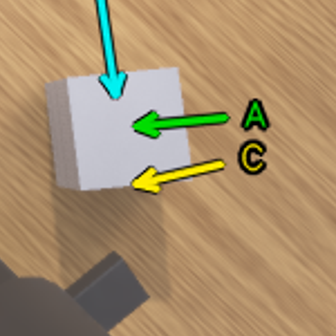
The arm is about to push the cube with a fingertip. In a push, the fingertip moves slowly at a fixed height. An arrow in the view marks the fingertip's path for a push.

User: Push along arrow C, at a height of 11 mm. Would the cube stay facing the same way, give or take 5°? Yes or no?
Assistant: No
